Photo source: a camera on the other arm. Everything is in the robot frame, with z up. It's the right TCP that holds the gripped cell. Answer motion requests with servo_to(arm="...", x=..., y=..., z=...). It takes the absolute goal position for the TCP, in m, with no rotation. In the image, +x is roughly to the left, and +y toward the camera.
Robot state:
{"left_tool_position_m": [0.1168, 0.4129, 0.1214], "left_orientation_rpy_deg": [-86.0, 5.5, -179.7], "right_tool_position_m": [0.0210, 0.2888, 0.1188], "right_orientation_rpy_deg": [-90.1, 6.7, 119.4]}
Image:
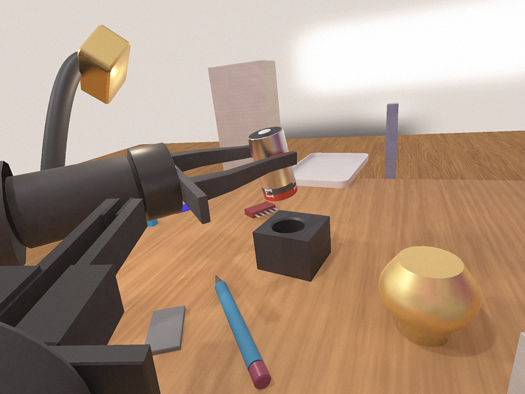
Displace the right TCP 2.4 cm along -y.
servo_to(arm="right", x=0.0210, y=0.2648, z=0.1188)
